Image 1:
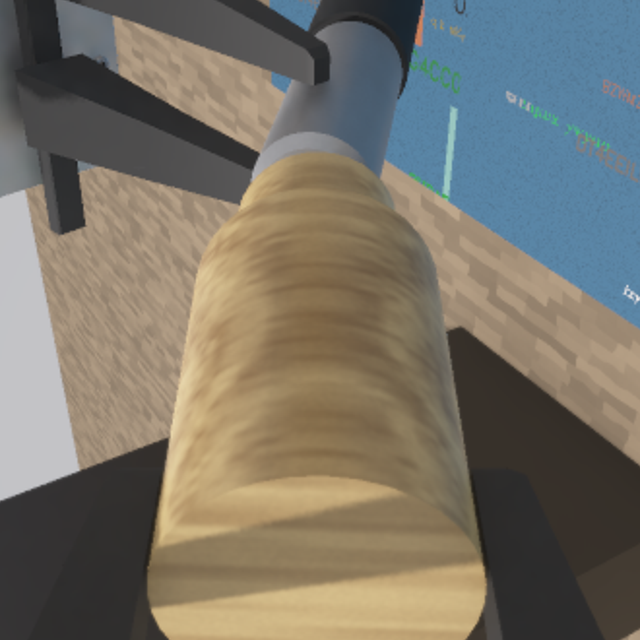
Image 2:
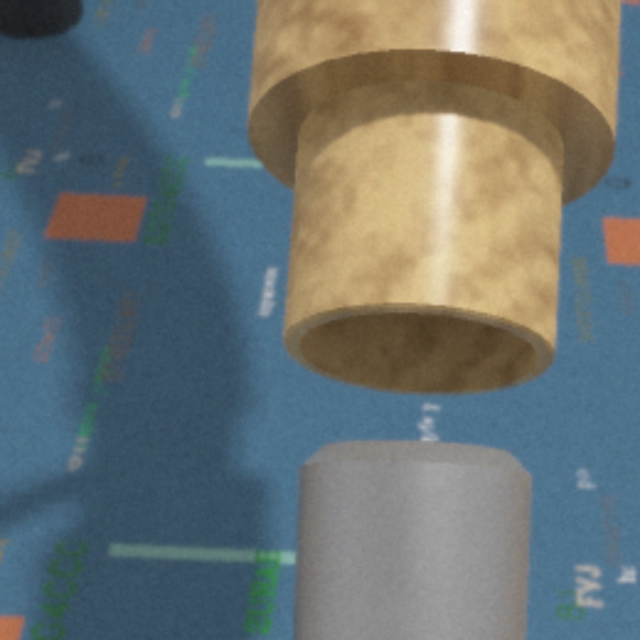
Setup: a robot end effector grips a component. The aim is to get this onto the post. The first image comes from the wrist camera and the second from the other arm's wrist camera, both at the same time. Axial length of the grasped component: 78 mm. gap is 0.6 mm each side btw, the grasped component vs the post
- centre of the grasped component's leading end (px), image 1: [317, 224]
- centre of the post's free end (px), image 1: [311, 197]
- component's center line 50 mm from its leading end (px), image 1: [316, 425]
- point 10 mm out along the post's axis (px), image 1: [302, 226]
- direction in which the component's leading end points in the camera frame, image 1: [0.01, -0.65, 0.76]
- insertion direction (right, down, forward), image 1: [0.16, -0.63, 0.76]
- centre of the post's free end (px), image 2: [416, 451]
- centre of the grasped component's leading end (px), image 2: [418, 355]
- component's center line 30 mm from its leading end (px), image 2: [435, 65]
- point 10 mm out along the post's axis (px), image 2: [420, 345]
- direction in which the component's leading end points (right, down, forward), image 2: [-0.06, 0.99, -0.15]
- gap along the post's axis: 9.5 mm
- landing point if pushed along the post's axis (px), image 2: [414, 454]
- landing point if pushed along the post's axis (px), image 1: [325, 197]

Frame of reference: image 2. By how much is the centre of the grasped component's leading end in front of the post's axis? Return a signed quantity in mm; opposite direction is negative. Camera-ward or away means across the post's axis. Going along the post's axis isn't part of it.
-2.4

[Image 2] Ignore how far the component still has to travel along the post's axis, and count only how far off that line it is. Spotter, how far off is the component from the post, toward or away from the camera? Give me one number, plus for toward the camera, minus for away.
-2.4 mm

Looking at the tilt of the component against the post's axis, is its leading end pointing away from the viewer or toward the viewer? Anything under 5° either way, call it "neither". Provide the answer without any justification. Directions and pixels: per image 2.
toward

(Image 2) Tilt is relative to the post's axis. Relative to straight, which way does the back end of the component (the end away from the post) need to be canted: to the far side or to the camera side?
Camera side
